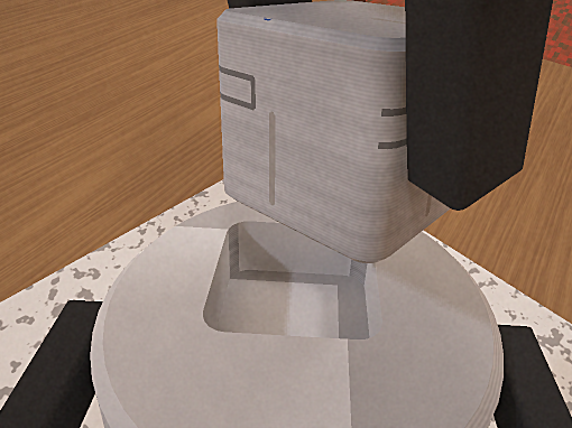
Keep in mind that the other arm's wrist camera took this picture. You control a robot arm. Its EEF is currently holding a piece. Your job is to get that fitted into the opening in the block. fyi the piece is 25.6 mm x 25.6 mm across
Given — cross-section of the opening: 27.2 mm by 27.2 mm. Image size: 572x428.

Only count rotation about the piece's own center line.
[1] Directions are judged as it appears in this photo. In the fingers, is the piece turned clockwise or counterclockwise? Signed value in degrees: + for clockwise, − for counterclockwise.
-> -14
